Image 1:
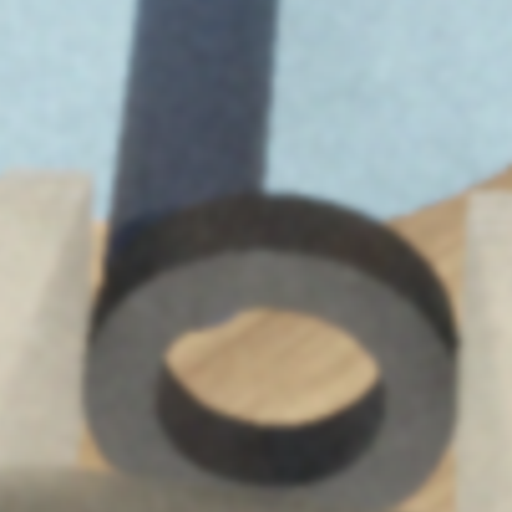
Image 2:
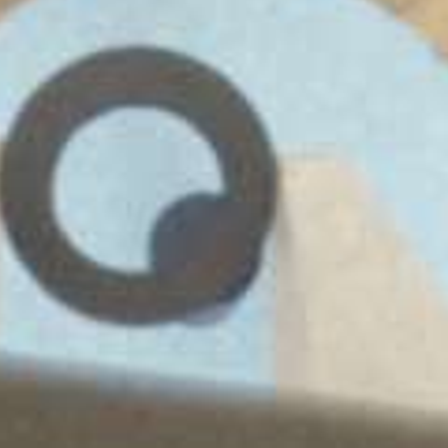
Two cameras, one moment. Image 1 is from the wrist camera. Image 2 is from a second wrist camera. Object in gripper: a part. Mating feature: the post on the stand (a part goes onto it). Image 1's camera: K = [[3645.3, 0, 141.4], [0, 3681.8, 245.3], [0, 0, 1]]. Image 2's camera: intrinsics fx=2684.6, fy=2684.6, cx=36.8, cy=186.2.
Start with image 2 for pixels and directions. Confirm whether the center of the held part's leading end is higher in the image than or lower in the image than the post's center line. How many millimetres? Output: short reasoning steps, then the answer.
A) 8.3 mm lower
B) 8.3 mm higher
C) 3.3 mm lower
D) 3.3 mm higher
Leading end at [137, 191], post at [205, 249]
Gap along the axis ≈ 0.1 mm
Pushed straight on, it lands at [137, 191]
Its miss has a component of 57.8 px toward the top of the picture
Scale that way ≈ 17.58 px/mm
Offset = 57.8 / 17.58 = 3.3 mm
Answer: D
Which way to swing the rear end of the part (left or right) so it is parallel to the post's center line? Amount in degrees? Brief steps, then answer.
Leading end at [137, 191]
10 mm back along its center line: [136, 174]
If it were straight, that would be at [136, 174]
The difference has a component of 0.0 px left
At about 18.87 px/mm, that's 0.0 / 18.87 = 0.0 mm
Its rear end leans asin(0.0 / 10) = 0° that way
Answer: 0°
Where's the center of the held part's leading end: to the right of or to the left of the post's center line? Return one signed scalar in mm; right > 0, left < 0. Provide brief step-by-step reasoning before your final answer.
Leading end at [137, 191], post at [205, 249]
Gap along the axis ≈ 0.1 mm
Pushed straight on, it lands at [137, 191]
Its miss has a component of 67.5 px left
Scale that way ≈ 17.66 px/mm
Offset = 67.5 / 17.66 = 3.8 mm
Answer: -3.8
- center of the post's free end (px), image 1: [180, 271]
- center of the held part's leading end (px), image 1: [274, 335]
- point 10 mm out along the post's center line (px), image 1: [164, 430]
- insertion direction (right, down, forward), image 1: [0.07, -0.62, 0.78]
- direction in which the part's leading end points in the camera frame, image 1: [0.07, -0.62, 0.78]
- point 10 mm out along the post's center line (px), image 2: [208, 236]
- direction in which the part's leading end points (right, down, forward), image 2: [0.04, 0.09, 0.99]
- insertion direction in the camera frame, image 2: [0.04, 0.09, 0.99]
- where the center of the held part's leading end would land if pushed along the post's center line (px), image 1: [274, 333]
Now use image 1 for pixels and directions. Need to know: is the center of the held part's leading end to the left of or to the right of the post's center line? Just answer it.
right
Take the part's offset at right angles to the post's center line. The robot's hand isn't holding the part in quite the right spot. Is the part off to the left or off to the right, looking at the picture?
It's off to the right.
